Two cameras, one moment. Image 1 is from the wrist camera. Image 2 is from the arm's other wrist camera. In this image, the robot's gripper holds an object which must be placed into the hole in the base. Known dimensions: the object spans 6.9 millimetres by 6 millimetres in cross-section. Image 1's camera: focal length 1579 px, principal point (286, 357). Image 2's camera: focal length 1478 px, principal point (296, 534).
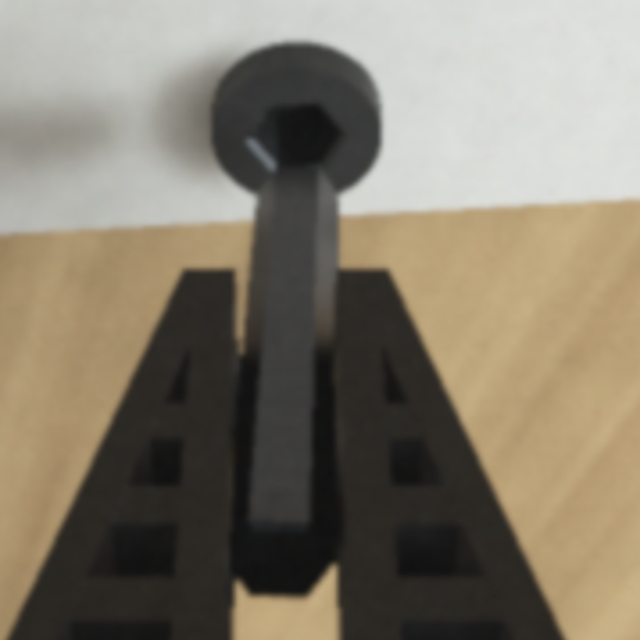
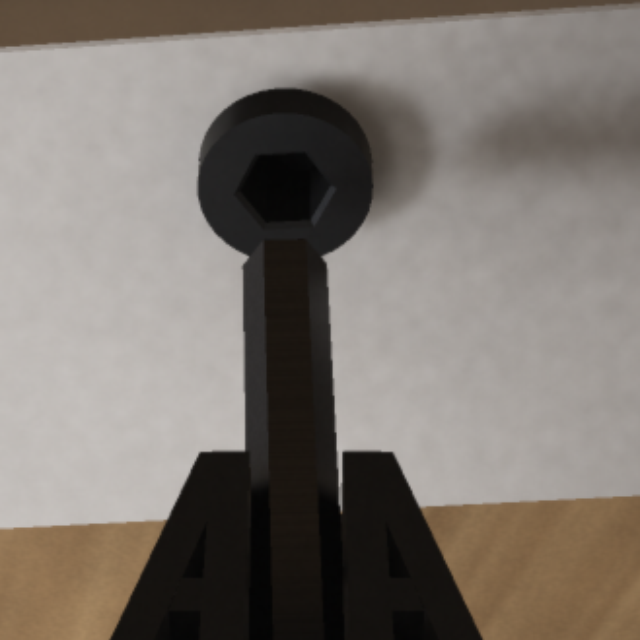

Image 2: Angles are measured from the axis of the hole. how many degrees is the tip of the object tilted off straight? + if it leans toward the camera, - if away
+13°
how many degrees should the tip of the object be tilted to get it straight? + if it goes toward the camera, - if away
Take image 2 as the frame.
-13°
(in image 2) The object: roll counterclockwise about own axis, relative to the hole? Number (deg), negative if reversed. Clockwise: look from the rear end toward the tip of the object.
-4
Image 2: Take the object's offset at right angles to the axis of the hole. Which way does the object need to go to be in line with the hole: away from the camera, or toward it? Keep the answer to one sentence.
It needs to go toward the camera.
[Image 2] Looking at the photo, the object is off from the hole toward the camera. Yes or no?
No
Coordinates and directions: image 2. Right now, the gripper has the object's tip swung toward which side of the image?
Left
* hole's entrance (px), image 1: (297, 139)
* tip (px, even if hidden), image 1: (297, 196)
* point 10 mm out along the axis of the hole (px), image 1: (297, 215)
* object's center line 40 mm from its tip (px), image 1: (281, 503)
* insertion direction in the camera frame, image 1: [0.00, -0.73, 0.69]
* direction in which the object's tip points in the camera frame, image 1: [0.03, -0.56, 0.83]
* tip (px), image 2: (284, 260)
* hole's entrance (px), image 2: (285, 191)
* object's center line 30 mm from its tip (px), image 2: (295, 582)
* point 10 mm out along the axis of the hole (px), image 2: (284, 261)
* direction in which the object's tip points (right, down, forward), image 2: [-0.03, -0.86, 0.51]
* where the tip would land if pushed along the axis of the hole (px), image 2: (285, 200)
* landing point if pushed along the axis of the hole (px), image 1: (297, 130)
